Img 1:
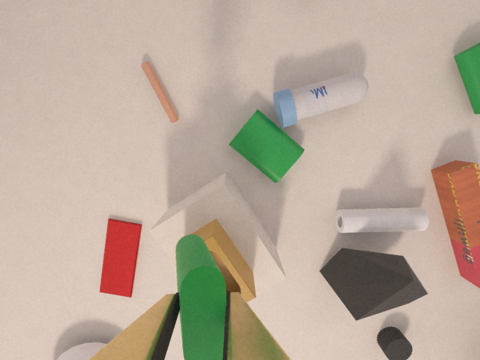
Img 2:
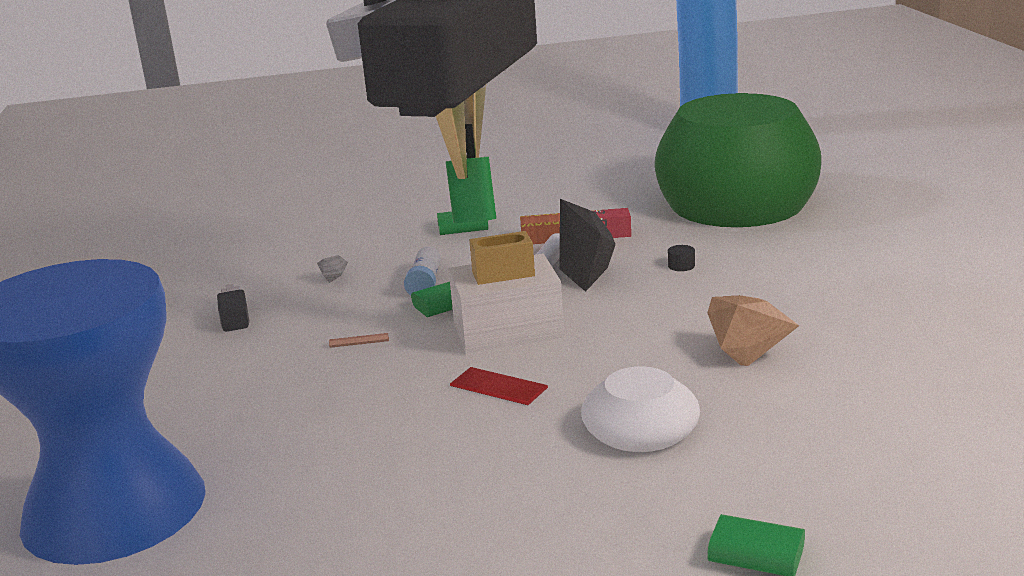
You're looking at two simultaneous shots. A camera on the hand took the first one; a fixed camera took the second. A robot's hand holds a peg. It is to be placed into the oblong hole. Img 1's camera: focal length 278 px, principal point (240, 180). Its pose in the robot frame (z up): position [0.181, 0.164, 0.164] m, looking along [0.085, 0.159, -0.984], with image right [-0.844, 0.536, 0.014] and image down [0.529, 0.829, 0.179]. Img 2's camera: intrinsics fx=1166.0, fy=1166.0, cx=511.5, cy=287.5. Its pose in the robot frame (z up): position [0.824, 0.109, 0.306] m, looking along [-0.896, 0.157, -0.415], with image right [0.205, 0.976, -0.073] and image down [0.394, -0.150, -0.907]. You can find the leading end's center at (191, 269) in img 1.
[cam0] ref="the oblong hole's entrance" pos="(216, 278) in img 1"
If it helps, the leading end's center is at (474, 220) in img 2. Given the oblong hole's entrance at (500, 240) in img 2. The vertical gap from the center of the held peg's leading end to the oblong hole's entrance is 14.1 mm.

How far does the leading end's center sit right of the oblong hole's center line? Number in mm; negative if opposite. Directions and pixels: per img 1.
-9.9
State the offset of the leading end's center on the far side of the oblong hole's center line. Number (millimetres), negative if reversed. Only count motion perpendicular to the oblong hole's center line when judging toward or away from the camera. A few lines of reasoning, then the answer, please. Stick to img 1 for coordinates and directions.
Img 1: leading end at (191, 269), oblong hole at (216, 278)
Img 2: leading end at (474, 220), oblong hole at (500, 240)
Let g be the gap along the axis, d the offset away from img 1's camera, and s the offset to the right in img 1
s ≈ -9.9 mm
In img 1 it looks -1.9 mm out along the axis: 0.5 g + 0.86 d + 0.07 s = -1.9
In img 2 it looks 12.1 mm out along the axis: 0.93 g - 0.22 d + 0.31 s = 12.1
Solving: g = 14.0 mm, d = -9.6 mm
Answer: -9.6
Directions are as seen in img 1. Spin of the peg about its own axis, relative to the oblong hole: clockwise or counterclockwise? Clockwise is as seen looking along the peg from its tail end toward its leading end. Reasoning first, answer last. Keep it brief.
Across its leading end, its midline runs from (176, 271) to (206, 267)
Matched to the oblong hole, that would run from (179, 279) to (204, 260)
So it's rolled about 31° clockwise
Answer: Clockwise
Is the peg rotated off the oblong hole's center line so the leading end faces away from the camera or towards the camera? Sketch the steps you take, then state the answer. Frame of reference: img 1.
Leading end at (191, 269)
30 mm back along its center line: (202, 310)
If it were straight, that would be at (173, 329)
The difference has a component of 20.7 px towards the camera
At about 3.55 px/mm, that's 20.7 / 3.55 = 5.8 mm
Its tail end leans asin(5.8 / 30) = 11° that way, so its leading end points away from the camera
Answer: Away
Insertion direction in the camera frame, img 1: [-0.01, -0.18, 0.98]
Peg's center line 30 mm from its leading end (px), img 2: (468, 167)
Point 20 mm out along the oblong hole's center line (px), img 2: (497, 207)
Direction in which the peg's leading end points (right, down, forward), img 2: [0.12, 0.98, 0.14]
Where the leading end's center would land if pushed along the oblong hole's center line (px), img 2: (477, 244)
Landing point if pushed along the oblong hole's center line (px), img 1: (197, 252)
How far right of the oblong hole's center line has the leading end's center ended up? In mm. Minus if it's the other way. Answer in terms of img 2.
-13.5
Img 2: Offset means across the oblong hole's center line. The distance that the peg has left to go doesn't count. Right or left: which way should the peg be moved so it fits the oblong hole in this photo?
right
